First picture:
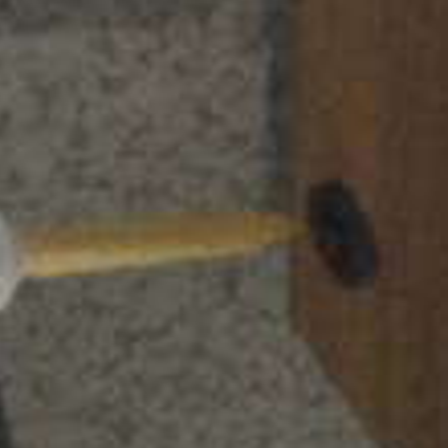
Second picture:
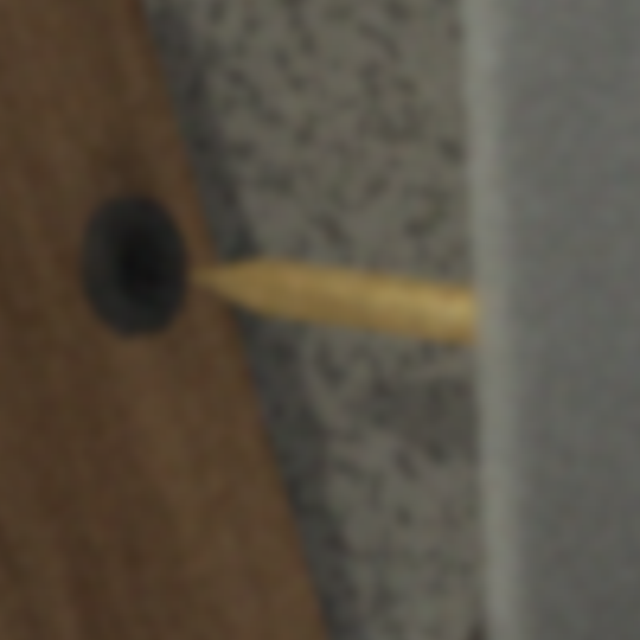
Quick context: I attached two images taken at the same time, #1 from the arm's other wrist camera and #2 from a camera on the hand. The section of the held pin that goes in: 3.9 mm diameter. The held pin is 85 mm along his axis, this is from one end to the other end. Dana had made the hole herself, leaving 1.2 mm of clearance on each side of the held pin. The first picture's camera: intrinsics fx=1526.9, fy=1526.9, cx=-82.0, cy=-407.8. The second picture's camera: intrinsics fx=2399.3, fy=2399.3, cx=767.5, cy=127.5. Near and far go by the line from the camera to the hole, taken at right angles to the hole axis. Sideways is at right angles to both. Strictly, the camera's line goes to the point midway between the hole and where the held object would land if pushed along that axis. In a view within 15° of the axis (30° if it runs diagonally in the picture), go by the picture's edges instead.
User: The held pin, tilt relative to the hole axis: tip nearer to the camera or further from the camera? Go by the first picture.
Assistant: further

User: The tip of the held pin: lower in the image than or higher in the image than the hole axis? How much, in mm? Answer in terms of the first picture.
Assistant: higher, 2.1 mm

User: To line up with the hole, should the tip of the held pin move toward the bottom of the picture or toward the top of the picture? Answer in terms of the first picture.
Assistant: down

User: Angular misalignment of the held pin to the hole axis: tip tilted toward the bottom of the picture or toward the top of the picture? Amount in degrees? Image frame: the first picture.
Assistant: down, 9.0 deg

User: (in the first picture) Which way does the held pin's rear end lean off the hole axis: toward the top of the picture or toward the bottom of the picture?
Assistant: up

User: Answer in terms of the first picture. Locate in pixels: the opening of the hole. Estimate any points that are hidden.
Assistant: x=333, y=237

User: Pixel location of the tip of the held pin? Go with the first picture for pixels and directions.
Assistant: x=302, y=222

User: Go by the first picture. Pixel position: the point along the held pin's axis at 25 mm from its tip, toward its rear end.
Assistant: x=65, y=248

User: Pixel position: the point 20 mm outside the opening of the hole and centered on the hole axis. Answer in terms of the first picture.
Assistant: x=143, y=301

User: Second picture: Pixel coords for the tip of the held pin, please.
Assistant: x=194, y=275

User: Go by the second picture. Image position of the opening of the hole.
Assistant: x=146, y=265

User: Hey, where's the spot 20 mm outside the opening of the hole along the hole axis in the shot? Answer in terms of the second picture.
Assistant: x=399, y=236

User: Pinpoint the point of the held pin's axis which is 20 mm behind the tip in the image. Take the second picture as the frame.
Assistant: x=459, y=313

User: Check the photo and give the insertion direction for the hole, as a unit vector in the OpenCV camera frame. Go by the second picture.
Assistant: [-0.92, 0.11, 0.38]

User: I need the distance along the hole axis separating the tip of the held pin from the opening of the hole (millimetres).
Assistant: 2.5 mm

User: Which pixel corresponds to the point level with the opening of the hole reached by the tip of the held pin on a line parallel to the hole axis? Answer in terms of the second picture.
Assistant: x=164, y=278

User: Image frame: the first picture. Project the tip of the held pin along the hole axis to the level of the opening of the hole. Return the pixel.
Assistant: x=325, y=214
